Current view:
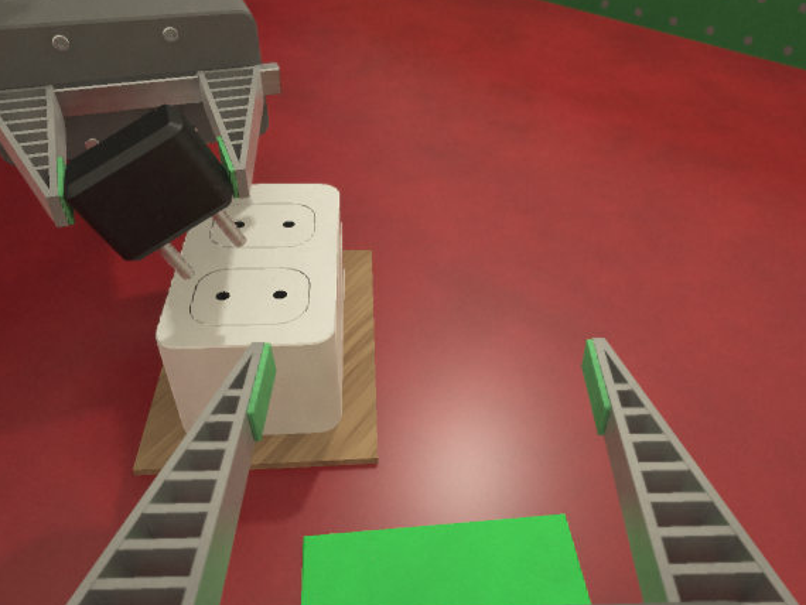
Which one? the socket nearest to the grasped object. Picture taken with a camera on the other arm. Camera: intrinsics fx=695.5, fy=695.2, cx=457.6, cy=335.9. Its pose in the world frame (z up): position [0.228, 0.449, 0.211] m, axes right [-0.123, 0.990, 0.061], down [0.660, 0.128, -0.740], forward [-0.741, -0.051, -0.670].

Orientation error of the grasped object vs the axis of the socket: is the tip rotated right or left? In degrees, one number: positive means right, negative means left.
26
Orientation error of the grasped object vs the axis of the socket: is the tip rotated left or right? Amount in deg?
Right, 26°
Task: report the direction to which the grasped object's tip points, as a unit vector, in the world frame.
[-0.12, 0.42, -0.90]
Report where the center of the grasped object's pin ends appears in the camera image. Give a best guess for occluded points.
(215, 259)
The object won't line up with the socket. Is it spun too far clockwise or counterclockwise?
It's spun 17° too far counterclockwise.
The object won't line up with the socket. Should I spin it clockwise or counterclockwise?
Spin it 17° clockwise.
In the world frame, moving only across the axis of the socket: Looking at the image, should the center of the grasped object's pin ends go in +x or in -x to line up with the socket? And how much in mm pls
-x, 8.3 mm
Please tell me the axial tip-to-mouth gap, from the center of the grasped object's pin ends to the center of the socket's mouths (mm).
20.0 mm
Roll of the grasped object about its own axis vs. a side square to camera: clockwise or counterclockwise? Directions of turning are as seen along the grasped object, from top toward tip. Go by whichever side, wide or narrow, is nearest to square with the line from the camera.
Clockwise
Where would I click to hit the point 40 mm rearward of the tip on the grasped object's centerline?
(127, 156)
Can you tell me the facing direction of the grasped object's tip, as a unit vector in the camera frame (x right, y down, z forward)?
[0.38, 0.64, 0.67]
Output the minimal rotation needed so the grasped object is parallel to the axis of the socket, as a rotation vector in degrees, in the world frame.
[-25, -7, 0]
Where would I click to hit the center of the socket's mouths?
(251, 295)
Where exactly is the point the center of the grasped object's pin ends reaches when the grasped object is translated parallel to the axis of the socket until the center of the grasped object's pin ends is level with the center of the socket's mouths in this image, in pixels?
(226, 308)
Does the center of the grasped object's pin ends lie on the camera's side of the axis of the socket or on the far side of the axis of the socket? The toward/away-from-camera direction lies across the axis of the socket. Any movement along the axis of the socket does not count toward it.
Camera's side
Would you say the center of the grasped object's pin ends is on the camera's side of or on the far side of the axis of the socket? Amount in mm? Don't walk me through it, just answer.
Camera's side, 4.9 mm
